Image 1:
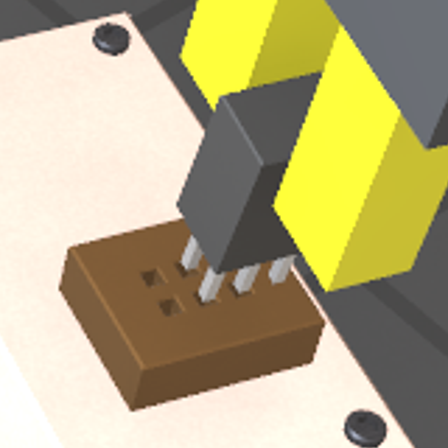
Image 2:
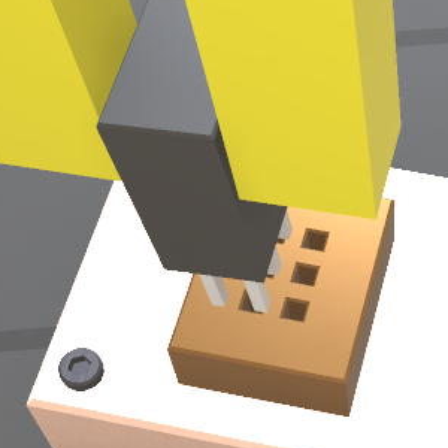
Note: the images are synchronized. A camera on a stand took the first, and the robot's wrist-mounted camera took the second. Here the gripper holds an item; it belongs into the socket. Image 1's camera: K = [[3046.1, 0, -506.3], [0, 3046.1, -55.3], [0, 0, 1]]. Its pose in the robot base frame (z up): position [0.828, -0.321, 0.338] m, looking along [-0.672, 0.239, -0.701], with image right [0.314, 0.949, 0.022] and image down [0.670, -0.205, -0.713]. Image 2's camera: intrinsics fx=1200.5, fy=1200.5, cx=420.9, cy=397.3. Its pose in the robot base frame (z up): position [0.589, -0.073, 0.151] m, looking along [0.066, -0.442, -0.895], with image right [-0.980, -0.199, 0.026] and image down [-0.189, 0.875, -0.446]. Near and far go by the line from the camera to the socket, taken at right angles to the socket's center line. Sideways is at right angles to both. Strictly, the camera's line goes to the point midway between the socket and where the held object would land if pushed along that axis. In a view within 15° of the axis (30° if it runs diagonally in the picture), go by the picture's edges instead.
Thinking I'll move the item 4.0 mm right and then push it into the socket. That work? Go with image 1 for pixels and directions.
Not yet. That move goes the wrong way. Tilt the item's top 4.0° left and 4.2° farther from the camera, pivoting on its bottom. Shift the item 4.0 mm left. Then guide it straight in.
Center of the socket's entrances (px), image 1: [196, 281]
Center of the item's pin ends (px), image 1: [232, 271]
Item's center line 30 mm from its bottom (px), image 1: [292, 133]
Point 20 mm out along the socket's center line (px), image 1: [225, 181]
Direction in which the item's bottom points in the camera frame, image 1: [-0.06, 0.64, 0.76]
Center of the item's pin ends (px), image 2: [253, 266]
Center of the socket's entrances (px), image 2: [284, 270]
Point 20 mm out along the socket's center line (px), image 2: [270, 168]
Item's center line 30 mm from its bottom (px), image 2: [189, 90]
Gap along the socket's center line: 4.4 mm
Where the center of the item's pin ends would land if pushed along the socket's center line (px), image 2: [256, 286]
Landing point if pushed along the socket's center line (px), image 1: [226, 292]
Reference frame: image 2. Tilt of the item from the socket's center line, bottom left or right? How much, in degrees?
Right, 5.5°
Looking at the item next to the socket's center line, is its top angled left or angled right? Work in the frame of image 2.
Left
